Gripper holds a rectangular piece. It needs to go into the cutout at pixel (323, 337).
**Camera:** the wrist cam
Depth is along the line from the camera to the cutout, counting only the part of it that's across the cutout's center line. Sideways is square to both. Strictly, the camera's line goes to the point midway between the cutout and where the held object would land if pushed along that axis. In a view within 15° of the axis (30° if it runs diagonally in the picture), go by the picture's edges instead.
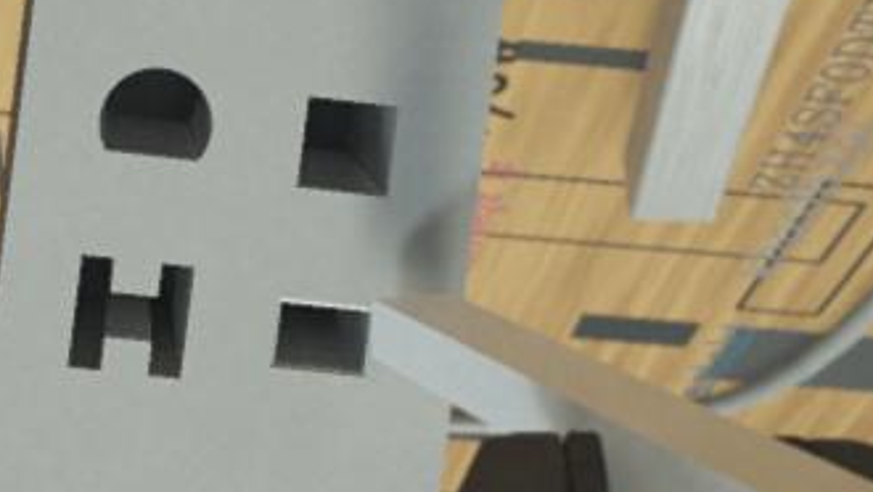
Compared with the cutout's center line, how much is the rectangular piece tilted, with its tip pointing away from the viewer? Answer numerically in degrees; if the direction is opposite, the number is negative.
-9
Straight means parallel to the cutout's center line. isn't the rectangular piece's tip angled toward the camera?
yes
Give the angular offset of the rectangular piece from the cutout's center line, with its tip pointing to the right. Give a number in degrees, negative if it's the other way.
-15
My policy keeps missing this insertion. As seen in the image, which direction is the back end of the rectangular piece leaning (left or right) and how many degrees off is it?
Right, 15 degrees
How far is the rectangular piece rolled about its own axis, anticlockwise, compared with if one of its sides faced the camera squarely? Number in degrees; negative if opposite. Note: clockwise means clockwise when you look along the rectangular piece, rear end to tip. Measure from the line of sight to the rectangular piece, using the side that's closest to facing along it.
28
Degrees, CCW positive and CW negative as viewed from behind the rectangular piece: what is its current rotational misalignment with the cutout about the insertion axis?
7°
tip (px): [411, 324]
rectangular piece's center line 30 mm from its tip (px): [625, 433]
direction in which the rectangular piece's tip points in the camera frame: [-0.38, -0.02, 0.93]
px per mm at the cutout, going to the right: 11.8
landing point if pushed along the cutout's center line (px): [404, 314]
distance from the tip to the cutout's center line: 7.2 mm
